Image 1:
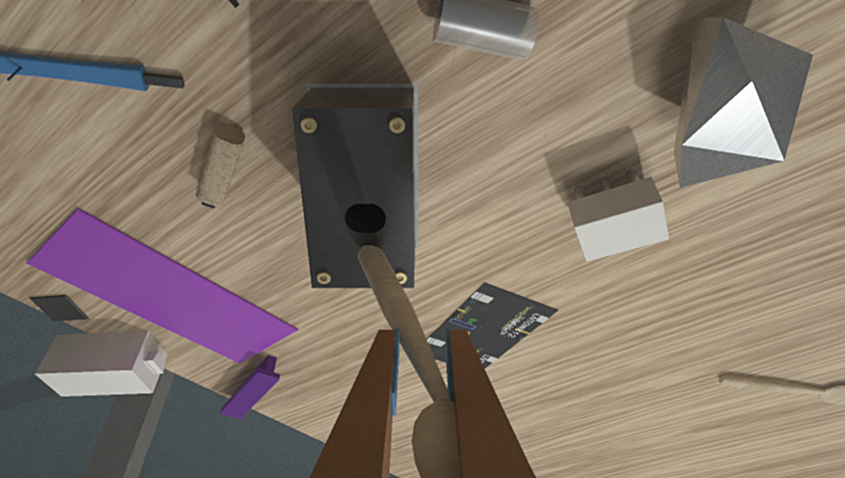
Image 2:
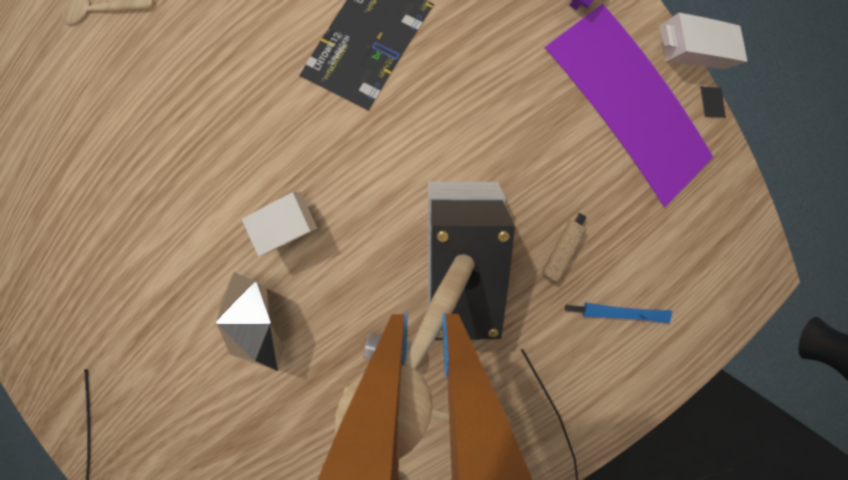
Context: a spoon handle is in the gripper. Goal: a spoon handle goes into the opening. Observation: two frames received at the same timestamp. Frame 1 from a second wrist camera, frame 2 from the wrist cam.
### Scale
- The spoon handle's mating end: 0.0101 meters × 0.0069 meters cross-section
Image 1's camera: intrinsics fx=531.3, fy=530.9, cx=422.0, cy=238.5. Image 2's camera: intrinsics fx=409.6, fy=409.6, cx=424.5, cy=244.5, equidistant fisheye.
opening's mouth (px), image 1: [365, 218]
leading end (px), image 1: [368, 250]
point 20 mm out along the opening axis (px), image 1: [359, 242]
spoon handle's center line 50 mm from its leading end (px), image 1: [405, 325]
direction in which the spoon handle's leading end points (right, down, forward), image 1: [-0.32, -0.45, 0.84]
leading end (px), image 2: [466, 259]
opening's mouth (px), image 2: [465, 279]
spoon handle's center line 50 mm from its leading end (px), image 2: [437, 313]
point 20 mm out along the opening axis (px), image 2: [469, 301]
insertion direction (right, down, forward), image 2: [0.00, -0.45, 0.89]
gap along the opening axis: 1 mm
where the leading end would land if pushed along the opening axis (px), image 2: [466, 258]
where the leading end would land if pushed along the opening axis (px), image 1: [368, 248]

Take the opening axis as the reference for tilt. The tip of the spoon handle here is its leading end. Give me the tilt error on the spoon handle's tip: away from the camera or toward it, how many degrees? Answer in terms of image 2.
Away from the camera, 5°

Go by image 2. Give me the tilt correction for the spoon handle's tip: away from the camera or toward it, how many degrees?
Toward the camera, 5°

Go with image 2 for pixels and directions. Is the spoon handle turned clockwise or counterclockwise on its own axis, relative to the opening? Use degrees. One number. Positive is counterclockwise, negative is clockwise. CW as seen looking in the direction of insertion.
-15

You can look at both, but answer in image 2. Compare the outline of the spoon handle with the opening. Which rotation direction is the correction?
Counterclockwise

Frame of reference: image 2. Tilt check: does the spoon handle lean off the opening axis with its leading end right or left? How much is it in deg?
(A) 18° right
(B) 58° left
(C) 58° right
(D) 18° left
A

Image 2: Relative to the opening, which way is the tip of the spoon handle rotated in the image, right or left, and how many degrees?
Right, 18 degrees

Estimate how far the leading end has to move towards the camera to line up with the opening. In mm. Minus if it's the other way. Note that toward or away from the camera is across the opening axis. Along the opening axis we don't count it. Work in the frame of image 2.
-13

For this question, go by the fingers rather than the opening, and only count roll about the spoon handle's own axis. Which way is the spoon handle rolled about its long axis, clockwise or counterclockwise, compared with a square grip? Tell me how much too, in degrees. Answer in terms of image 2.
clockwise, 15°

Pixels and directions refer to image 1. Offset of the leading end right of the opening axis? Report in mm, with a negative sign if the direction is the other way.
3
